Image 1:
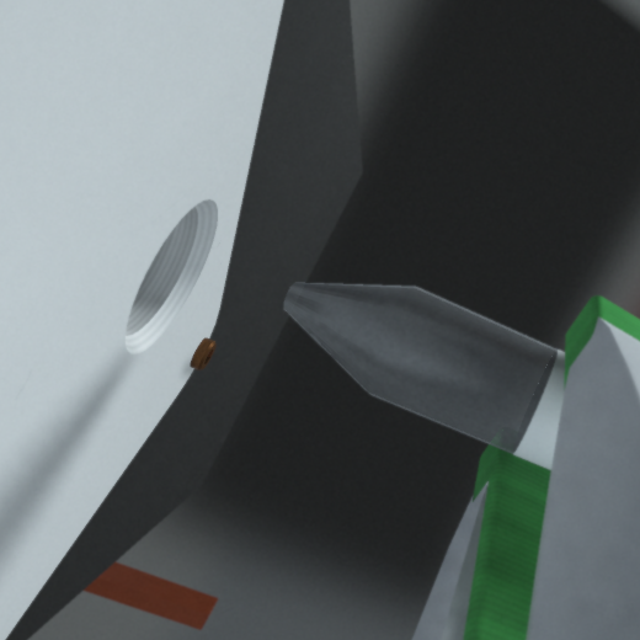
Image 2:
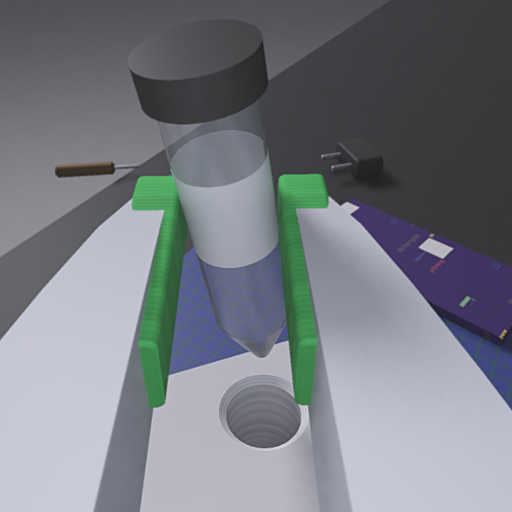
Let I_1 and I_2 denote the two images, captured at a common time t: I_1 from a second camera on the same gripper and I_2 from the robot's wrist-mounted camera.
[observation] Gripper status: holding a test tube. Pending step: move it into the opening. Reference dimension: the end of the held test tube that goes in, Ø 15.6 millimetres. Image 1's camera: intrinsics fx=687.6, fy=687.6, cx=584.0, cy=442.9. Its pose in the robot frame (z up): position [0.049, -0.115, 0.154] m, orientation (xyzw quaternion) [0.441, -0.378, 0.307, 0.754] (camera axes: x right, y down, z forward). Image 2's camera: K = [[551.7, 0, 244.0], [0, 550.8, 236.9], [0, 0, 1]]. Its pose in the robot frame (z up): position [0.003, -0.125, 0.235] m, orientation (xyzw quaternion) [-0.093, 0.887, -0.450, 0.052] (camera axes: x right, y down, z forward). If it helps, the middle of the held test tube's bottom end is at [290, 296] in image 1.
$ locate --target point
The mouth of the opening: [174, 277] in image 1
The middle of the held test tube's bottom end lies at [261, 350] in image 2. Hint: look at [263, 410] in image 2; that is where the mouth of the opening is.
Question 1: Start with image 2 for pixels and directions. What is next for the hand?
Tilt the test tube's tail end 8° right and 6° away from the camera, pivoting on its tip. Shift the test tube 0.7 mm right and 7.5 mm toward the camera. Then push it straight in.
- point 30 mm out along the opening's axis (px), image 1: [414, 396]
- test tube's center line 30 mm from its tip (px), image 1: [506, 389]
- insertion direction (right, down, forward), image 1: [-0.84, -0.43, -0.33]
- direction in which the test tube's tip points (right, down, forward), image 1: [-0.91, -0.39, -0.17]
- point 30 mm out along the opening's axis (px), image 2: [265, 311]
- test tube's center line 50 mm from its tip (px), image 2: [220, 163]
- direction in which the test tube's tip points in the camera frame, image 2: [0.15, 0.73, 0.66]
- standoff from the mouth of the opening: 11.0 mm
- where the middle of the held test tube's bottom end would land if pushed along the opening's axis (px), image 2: [261, 383]
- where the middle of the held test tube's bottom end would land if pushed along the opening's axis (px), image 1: [203, 251]
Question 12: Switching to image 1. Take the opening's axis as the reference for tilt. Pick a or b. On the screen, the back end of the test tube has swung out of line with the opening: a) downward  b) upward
b
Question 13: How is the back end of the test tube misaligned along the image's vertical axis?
Tilted up
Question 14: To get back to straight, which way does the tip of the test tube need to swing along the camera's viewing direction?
Toward the camera
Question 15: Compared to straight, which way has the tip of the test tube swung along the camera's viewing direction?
Away from the camera
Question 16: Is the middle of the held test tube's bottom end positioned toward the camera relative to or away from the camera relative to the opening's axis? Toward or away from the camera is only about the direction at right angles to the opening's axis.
away
